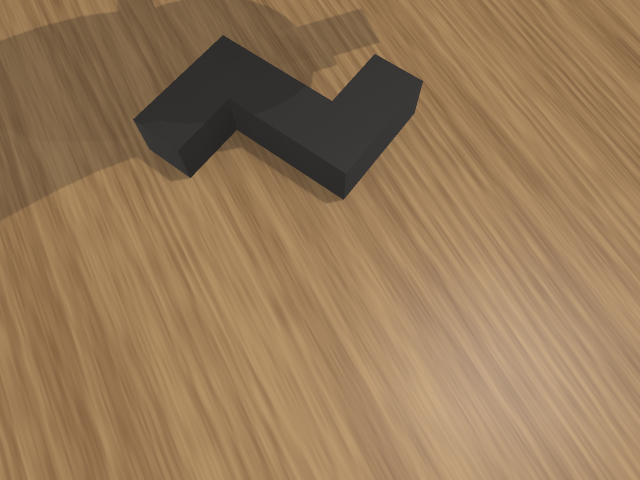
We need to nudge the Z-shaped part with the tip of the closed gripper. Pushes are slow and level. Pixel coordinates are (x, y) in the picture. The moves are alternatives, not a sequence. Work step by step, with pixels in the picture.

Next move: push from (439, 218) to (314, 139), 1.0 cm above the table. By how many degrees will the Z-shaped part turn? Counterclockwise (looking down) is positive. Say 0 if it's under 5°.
Center of mass: (282, 116)
Looking along the push, its line passes 0.1 cm left of the center of mass.
That leaves almost no lever to turn it.
Answer: 0

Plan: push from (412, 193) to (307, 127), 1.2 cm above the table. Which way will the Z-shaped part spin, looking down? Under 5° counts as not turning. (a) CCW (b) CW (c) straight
Center of mass: (282, 116)
Looking along the push, its line passes 0.1 cm right of the center of mass.
That leaves almost no lever to turn it.
Answer: c

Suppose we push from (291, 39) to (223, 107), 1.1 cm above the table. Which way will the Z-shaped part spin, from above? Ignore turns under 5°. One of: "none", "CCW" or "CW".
Center of mass: (282, 116)
Looking along the push, its line passes 2.3 cm right of the center of mass.
Pushing on the right turns it counterclockwise.
Answer: CCW

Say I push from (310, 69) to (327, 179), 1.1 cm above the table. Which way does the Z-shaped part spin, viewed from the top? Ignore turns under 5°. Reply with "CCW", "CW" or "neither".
Center of mass: (282, 116)
Looking along the push, its line passes 1.5 cm left of the center of mass.
Pushing on the left turns it clockwise.
Answer: CW

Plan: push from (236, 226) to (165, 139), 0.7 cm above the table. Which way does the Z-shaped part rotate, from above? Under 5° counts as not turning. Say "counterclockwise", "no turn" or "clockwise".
Center of mass: (282, 116)
Looking along the push, its line passes 4.4 cm left of the center of mass.
Pushing on the left turns it clockwise.
Answer: clockwise

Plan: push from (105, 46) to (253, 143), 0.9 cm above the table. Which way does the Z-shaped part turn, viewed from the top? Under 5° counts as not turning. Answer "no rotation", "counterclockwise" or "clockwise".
Center of mass: (282, 116)
Looking along the push, its line passes 1.7 cm right of the center of mass.
Pushing on the right turns it counterclockwise.
Answer: counterclockwise

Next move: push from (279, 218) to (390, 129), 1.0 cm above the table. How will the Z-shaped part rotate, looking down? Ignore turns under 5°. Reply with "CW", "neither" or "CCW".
Center of mass: (282, 116)
Looking along the push, its line passes 3.5 cm right of the center of mass.
Pushing on the right turns it counterclockwise.
Answer: CCW

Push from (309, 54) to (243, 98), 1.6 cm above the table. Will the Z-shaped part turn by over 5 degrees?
Center of mass: (282, 116)
Looking along the push, its line passes 1.4 cm right of the center of mass.
Pushing on the right turns it counterclockwise.
Answer: Yes.
